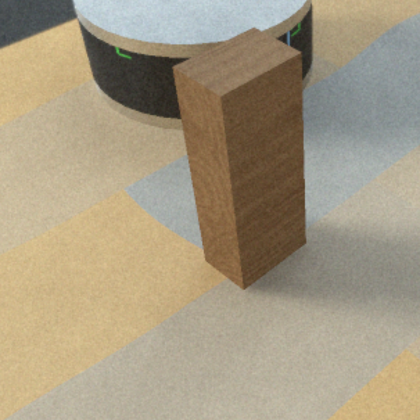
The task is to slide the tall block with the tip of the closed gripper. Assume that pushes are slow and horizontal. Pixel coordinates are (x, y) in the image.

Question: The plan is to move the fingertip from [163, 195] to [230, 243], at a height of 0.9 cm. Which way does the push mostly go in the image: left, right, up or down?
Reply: right

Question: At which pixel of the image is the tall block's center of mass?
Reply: [248, 167]

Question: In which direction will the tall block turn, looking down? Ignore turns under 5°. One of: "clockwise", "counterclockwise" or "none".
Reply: counterclockwise
